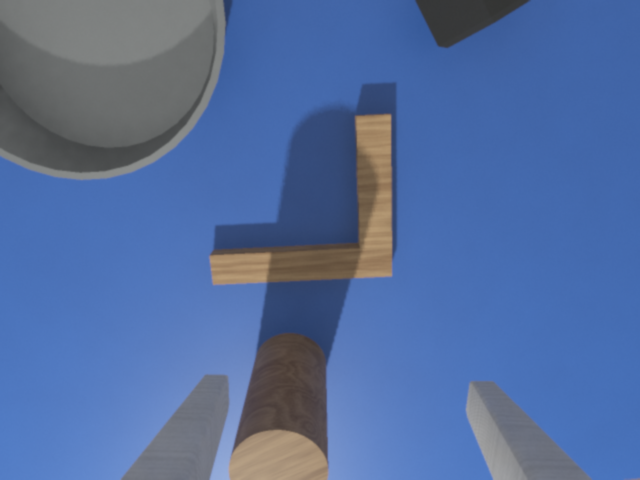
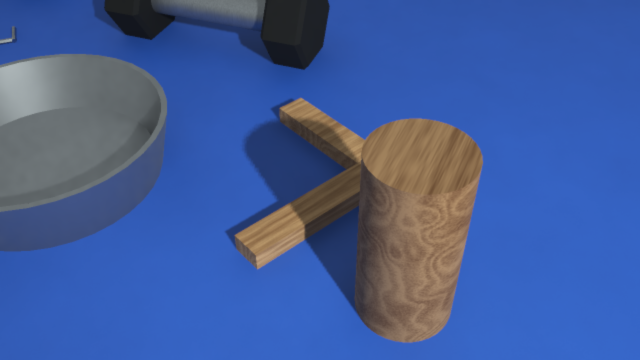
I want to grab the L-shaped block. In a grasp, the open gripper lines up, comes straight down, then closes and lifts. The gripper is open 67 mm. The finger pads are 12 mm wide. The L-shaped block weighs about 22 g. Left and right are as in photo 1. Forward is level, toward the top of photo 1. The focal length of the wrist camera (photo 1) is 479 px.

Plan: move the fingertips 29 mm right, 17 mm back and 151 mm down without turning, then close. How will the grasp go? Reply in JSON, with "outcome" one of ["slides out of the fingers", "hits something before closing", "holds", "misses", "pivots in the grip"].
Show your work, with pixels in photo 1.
Open fingertips: [326, 264] and [439, 267]
Their height above the table: 7 mm
Way in: a finger hits the L-shaped block at [326, 258].
Answer: {"outcome": "hits something before closing"}
